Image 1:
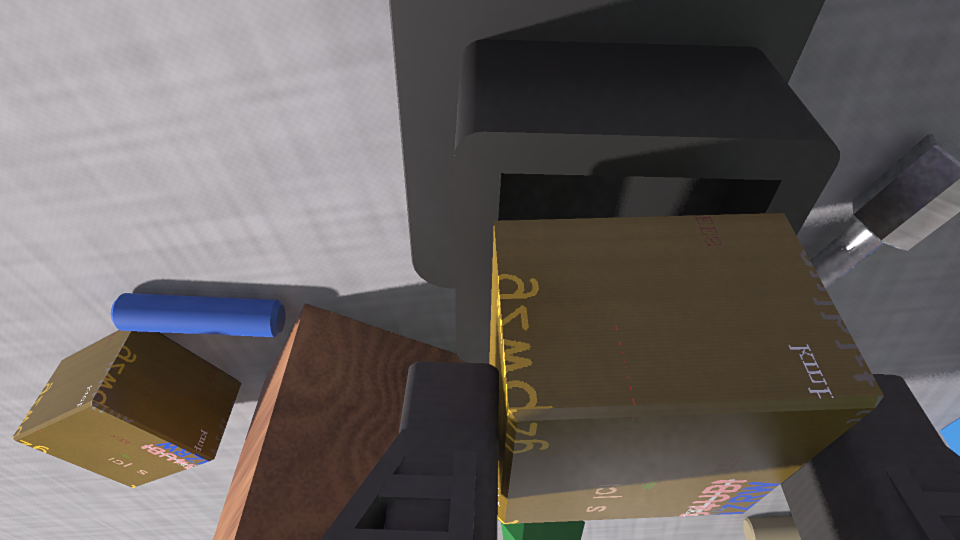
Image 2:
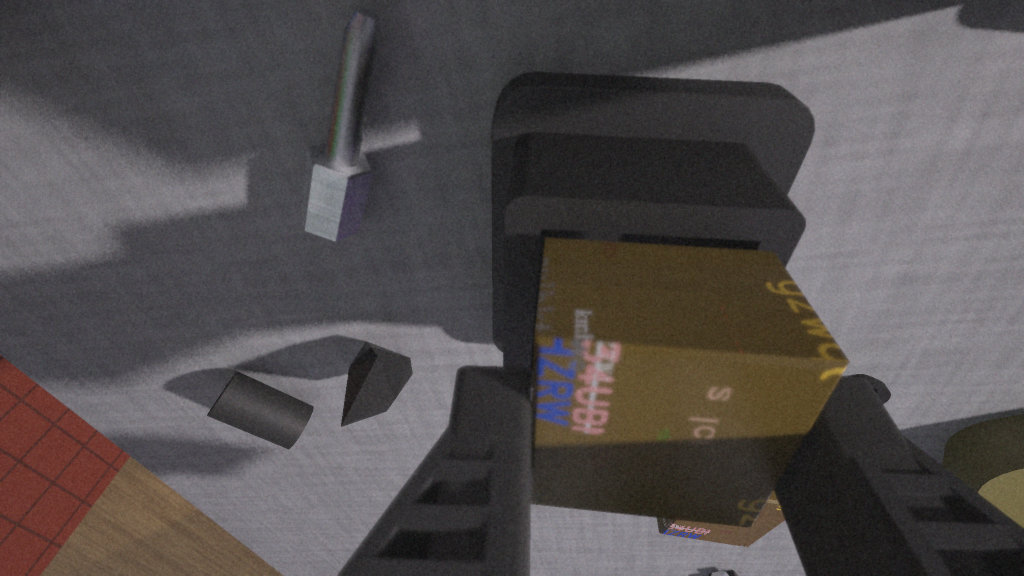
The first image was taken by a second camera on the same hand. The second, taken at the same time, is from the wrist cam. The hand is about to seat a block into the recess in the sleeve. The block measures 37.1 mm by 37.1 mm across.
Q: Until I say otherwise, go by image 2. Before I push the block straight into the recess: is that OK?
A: Not yet. Tilt the block's tail end 6 degrees away from the camera, pivoting on its leading end. Shift the block 1.2 mm left. Then slide it straight in.
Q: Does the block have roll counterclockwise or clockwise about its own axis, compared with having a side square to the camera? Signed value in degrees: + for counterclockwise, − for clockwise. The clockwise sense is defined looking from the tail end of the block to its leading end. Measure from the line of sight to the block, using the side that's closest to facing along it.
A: -17
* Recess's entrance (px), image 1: (614, 274)
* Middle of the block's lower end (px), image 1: (611, 298)
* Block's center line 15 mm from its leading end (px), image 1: (632, 387)
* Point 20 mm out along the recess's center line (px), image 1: (638, 383)
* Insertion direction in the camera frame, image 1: [0.01, -0.72, 0.70]
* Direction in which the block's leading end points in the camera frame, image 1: [-0.04, -0.77, 0.63]
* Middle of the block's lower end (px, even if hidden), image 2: (638, 327)
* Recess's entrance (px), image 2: (629, 314)
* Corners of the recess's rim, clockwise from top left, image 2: (540, 228), (761, 241), (698, 380), (530, 370)
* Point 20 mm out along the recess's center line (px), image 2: (645, 397)
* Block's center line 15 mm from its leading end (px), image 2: (648, 386)
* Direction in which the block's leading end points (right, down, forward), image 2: [0.10, -0.57, 0.81]
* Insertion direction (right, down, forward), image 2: [0.06, -0.65, 0.76]
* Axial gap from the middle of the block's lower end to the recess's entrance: 4.4 mm
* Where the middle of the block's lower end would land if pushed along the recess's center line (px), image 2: (635, 311)
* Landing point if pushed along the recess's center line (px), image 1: (607, 278)
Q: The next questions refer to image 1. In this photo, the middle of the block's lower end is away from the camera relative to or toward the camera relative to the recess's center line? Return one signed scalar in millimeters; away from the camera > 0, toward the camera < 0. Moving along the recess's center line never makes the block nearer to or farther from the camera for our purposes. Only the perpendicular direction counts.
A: 0.5
